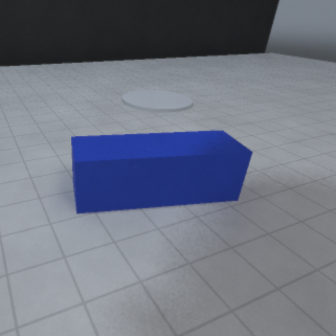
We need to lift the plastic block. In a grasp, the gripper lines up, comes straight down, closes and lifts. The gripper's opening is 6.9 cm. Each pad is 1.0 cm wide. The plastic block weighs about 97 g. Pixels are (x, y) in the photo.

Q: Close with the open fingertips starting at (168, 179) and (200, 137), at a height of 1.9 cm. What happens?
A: A finger hits the plastic block on the way in.
